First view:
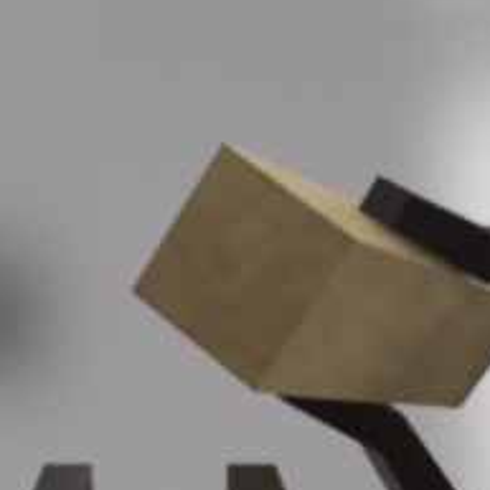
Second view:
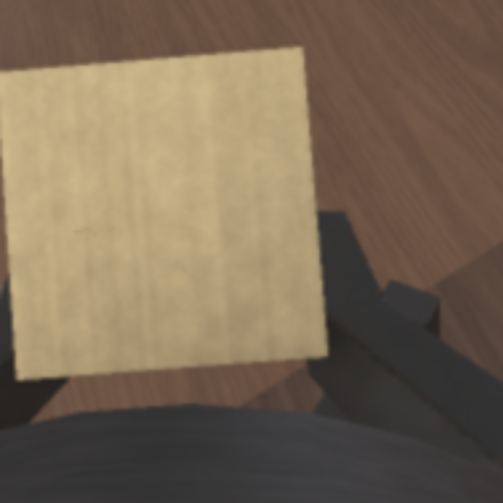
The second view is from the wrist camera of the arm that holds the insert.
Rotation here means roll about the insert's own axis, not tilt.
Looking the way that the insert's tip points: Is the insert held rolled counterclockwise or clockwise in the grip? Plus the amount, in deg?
4° counterclockwise
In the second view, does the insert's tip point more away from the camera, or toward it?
Away
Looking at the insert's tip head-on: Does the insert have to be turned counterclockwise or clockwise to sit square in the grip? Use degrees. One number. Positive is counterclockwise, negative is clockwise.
4
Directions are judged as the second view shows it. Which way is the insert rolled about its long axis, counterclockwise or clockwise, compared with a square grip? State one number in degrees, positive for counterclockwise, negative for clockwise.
4
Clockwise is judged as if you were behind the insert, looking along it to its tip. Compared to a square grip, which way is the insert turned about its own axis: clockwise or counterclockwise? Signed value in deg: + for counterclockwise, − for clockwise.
4
